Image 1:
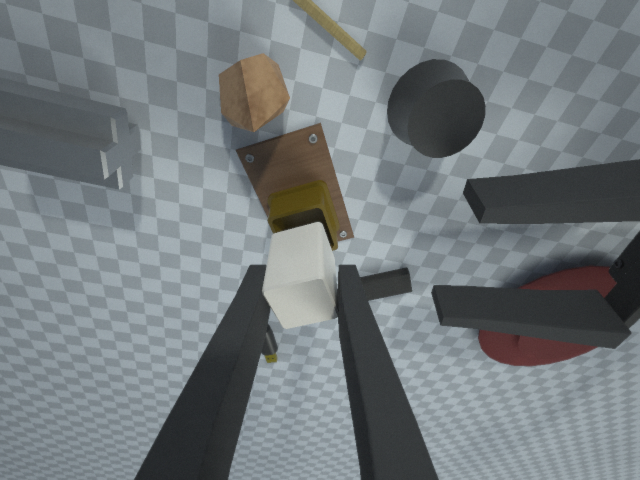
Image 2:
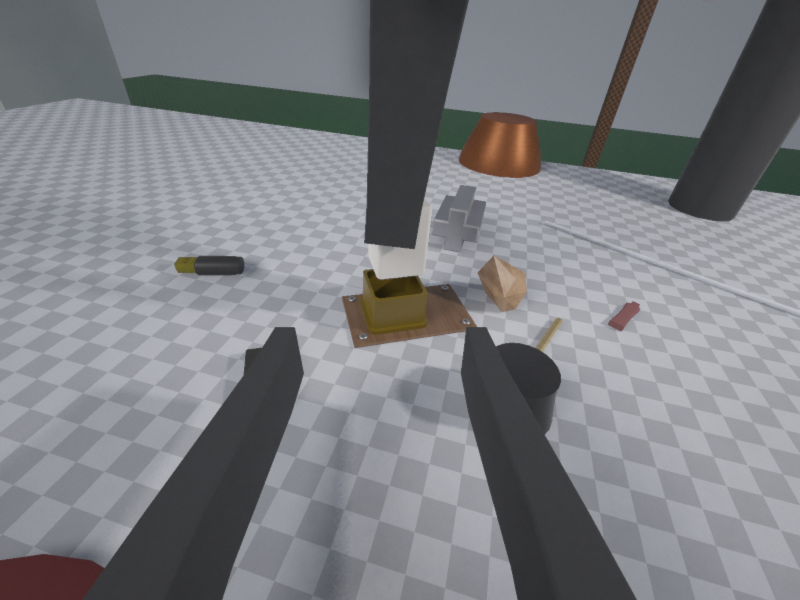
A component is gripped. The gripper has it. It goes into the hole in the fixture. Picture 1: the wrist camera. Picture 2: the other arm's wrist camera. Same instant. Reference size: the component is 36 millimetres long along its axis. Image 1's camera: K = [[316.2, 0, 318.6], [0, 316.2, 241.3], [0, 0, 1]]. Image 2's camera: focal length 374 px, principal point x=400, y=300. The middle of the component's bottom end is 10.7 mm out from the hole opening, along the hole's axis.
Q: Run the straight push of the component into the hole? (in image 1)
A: Yes. It's lined up and straight, so guide it straight in.
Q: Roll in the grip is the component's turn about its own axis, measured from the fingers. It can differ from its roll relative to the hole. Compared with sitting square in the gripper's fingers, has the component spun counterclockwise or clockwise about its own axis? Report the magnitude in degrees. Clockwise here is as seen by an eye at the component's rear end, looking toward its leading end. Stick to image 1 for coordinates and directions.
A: Counterclockwise, 17 deg
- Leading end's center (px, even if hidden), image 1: x=303, y=247
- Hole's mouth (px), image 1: x=303, y=234
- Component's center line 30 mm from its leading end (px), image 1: x=302, y=293
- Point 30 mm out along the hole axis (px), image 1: x=302, y=275
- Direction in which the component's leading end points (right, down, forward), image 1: [-0.02, -0.60, 0.80]
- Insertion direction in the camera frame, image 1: [-0.02, -0.60, 0.80]
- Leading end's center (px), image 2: x=395, y=265
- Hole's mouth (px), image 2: x=394, y=281
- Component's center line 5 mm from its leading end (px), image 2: x=396, y=256
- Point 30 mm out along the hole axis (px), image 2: x=397, y=230
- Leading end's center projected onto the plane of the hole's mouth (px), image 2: x=394, y=282
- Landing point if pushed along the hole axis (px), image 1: x=304, y=234
